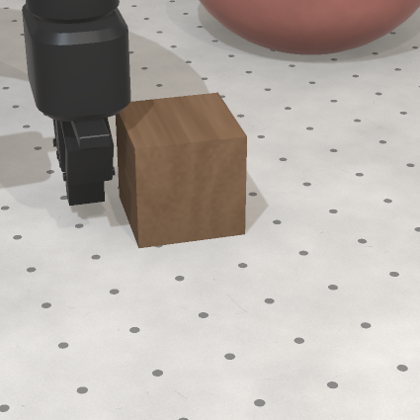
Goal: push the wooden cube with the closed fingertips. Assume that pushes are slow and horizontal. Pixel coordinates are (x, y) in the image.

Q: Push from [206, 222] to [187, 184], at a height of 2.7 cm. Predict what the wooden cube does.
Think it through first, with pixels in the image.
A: In the image, it goes mostly up.
The center of mass is at [179, 168].
The push's line passes through the center of mass.
Pushing up, through the center of mass, slides it with almost no turn.
Answer: It slides along with almost no turn.
